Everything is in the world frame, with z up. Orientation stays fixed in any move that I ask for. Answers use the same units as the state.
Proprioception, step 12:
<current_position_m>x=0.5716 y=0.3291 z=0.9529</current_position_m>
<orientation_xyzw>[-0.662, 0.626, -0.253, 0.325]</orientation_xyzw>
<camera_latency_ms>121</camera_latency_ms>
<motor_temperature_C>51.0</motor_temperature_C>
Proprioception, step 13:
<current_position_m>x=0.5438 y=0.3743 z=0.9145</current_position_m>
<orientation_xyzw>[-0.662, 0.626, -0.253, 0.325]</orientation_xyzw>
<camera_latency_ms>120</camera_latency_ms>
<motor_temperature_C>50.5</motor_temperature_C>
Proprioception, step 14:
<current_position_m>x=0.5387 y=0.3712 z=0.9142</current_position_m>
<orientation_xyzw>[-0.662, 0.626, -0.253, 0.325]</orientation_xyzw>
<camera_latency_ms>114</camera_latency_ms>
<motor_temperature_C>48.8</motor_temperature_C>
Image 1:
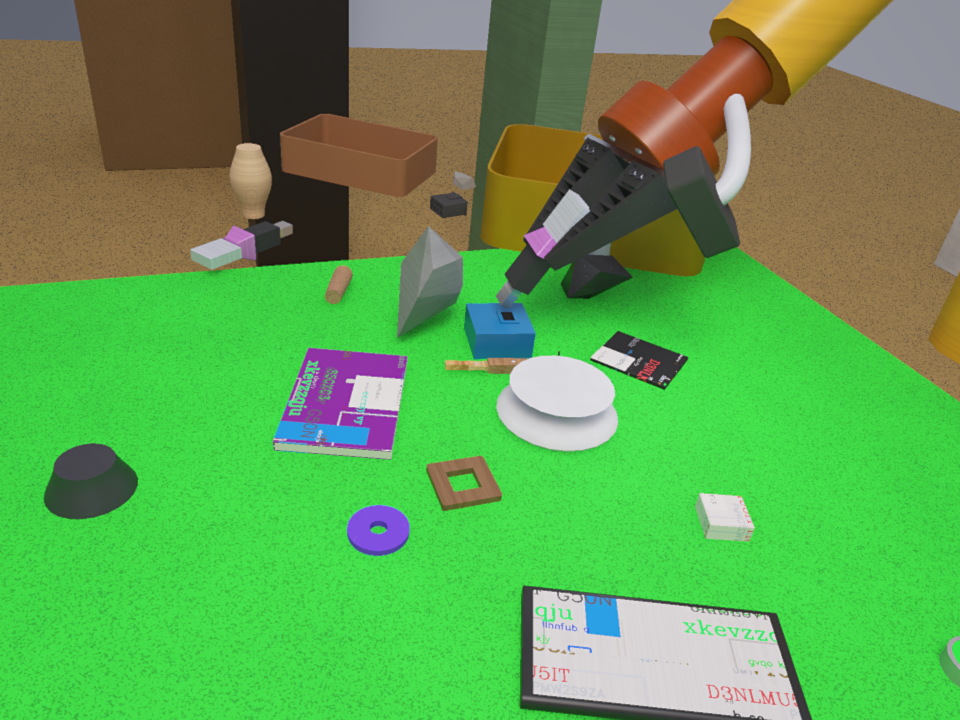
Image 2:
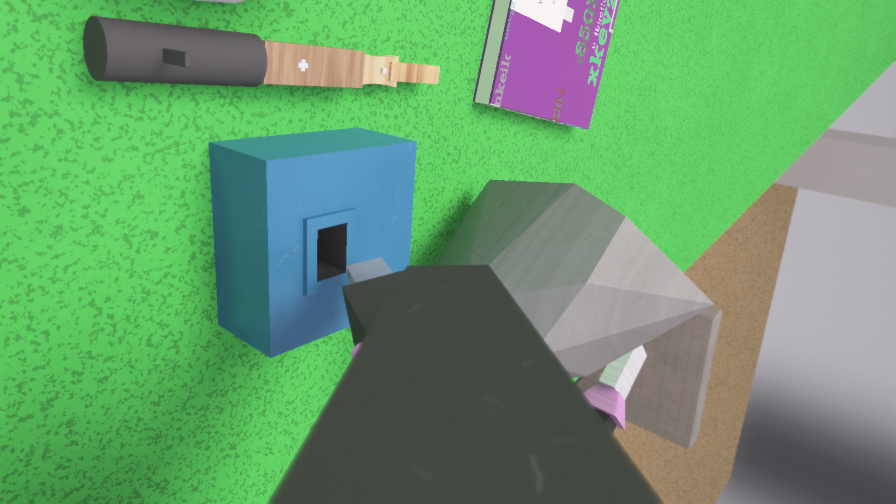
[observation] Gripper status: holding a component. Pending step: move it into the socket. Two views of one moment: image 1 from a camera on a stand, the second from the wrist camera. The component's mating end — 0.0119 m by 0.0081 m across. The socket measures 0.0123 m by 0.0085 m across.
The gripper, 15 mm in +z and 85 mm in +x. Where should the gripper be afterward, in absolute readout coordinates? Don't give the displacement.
x=0.6237 y=0.3712 z=0.9292
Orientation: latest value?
[-0.662, 0.626, -0.253, 0.325]
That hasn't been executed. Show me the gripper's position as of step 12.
x=0.5716 y=0.3291 z=0.9529
